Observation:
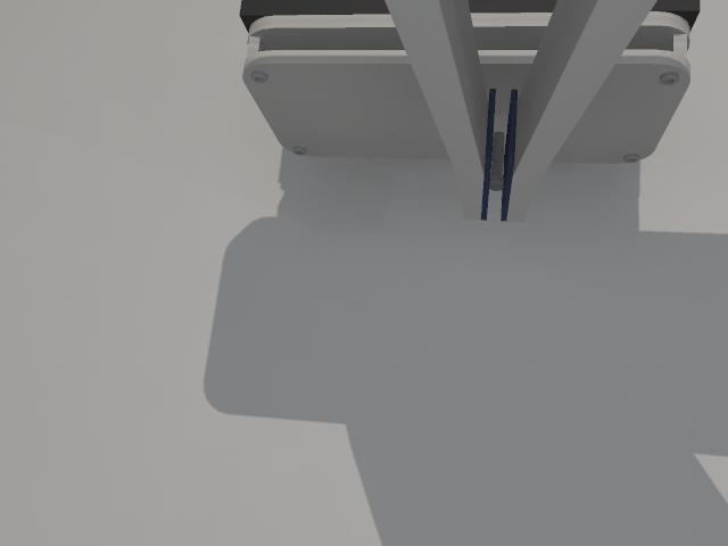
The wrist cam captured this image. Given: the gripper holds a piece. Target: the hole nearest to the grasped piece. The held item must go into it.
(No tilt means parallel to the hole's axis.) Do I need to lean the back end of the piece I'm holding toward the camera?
No.
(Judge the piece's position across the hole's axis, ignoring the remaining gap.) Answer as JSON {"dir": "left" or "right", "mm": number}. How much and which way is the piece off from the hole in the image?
{"dir": "right", "mm": 1.2}
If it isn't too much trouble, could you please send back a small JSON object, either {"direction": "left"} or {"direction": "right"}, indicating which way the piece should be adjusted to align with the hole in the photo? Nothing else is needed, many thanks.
{"direction": "left"}
